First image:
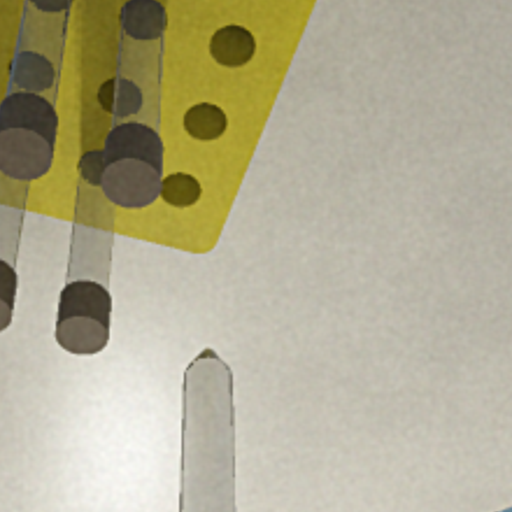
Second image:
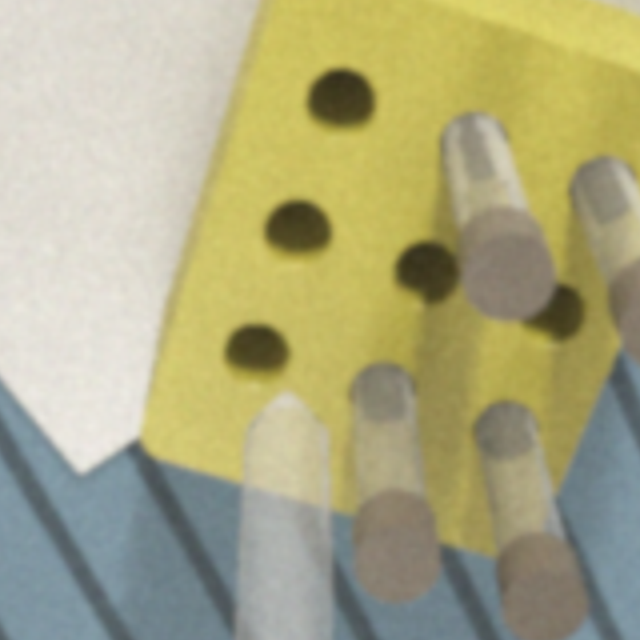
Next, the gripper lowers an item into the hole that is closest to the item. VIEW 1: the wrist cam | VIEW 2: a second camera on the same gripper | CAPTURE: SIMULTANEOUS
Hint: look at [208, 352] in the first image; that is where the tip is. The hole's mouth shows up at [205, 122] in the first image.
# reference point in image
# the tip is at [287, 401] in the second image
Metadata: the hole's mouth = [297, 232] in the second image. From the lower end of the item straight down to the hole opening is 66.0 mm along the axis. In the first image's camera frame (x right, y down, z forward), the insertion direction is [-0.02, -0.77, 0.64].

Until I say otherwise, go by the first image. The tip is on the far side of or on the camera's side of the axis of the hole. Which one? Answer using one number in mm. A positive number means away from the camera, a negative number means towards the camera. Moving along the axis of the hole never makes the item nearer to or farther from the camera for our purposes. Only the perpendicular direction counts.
2.9

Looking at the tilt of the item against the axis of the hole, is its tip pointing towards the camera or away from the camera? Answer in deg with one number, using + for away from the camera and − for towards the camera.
10

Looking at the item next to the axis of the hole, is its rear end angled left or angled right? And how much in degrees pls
0 deg
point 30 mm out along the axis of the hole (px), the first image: [204, 211]
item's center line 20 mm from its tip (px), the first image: [207, 422]
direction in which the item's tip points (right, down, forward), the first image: [-0.03, -0.64, 0.77]
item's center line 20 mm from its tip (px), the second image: [285, 512]
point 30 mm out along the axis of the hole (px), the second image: [296, 309]
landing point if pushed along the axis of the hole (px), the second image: [292, 212]
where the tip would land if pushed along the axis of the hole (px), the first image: [209, 134]
